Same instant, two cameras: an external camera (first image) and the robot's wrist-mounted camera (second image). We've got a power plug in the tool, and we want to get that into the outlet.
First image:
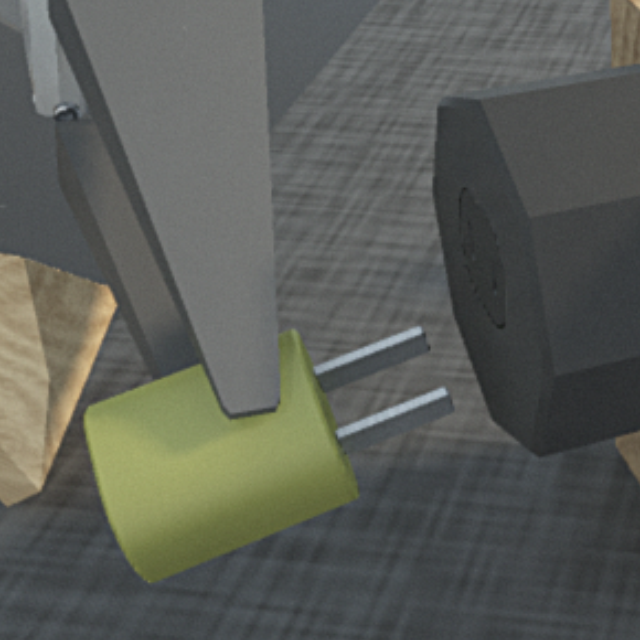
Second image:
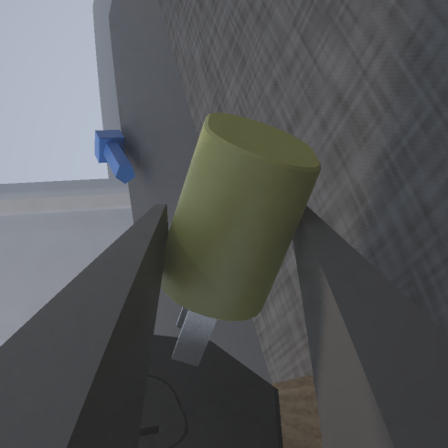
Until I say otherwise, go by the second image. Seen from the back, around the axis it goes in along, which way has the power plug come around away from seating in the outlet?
Clockwise

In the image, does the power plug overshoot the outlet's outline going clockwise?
Yes.

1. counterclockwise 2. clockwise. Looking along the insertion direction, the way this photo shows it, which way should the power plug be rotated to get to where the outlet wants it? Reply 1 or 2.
1

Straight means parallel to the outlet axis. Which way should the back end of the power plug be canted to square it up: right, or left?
It should be canted left.

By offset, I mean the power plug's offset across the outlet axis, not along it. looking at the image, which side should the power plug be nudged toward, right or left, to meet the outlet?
left

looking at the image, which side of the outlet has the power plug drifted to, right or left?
right

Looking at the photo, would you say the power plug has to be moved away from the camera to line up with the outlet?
No

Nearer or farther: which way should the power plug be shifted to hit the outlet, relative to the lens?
Nearer
